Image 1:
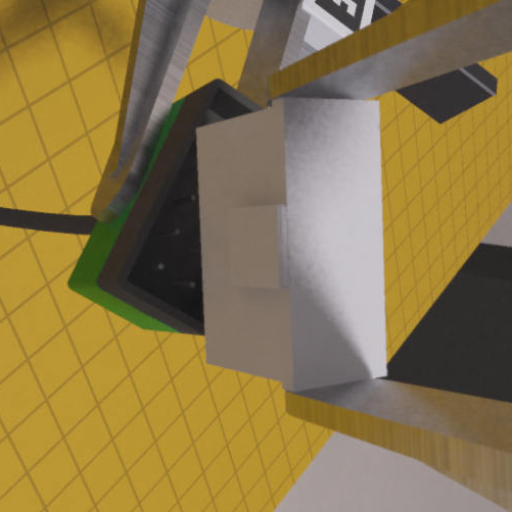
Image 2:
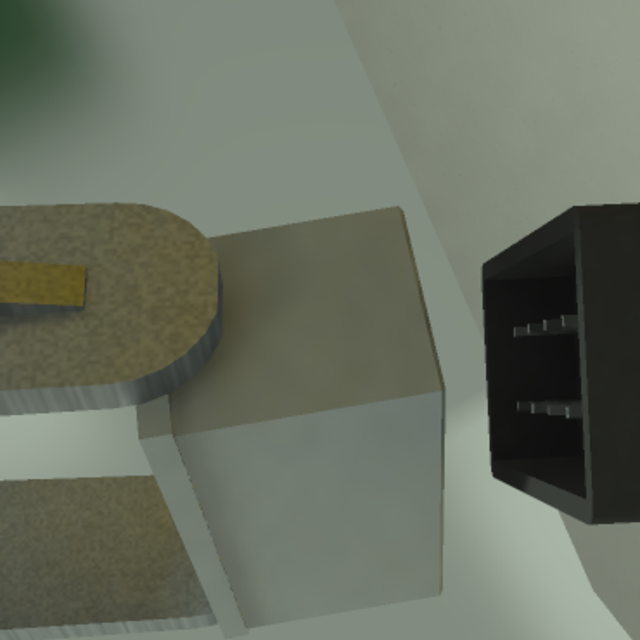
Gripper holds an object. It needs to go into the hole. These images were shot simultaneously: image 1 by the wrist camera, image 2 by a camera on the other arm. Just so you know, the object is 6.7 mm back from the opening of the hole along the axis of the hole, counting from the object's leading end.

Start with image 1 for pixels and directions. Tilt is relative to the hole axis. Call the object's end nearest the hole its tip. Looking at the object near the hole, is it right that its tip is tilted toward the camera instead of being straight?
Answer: Yes

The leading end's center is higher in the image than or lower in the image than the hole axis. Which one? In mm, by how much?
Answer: 6.3 mm lower

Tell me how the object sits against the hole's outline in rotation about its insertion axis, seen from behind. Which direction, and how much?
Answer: Counterclockwise, 32 degrees

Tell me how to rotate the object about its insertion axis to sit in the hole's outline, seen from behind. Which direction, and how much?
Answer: Clockwise, 32 degrees

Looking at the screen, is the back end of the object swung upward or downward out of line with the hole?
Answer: downward

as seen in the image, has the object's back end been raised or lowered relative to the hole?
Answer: it's been lowered.
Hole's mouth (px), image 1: (213, 206)
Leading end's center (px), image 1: (242, 244)
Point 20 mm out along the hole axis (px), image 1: (292, 187)
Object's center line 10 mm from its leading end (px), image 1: (289, 243)
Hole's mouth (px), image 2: (525, 368)
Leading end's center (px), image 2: (425, 422)
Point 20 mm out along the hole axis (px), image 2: (240, 383)
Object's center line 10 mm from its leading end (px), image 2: (292, 445)
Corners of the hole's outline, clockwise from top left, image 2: (484, 280), (573, 231), (586, 499), (492, 460)
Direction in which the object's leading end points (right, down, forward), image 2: [0.99, -0.17, 0.01]
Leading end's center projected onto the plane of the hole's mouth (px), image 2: (514, 417)
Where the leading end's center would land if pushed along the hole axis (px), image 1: (218, 247)
